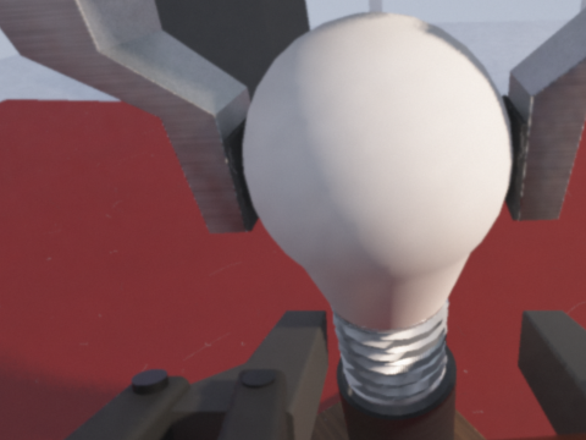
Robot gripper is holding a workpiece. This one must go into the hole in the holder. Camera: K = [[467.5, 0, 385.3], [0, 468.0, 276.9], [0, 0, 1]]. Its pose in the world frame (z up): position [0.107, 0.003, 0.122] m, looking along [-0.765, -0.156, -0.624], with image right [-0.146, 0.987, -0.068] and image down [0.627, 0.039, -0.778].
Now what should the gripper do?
It's lined up and straight, so push it straight in.

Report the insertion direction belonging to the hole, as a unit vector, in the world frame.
[0.00, 0.00, -1.00]

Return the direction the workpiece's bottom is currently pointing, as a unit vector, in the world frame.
[0.00, 0.00, -1.00]

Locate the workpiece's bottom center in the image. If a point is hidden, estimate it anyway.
[394, 366]

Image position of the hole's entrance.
[396, 368]

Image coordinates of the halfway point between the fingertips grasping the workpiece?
[381, 203]

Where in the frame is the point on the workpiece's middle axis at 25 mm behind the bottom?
[388, 289]

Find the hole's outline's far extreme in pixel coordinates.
[392, 329]

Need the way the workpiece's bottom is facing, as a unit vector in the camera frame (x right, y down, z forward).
[0.07, 0.78, 0.62]

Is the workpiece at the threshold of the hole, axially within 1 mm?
yes

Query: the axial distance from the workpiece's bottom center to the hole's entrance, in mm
0.4

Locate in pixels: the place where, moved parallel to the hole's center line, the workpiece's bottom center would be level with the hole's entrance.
[394, 367]

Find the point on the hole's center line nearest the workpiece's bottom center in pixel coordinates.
[396, 367]
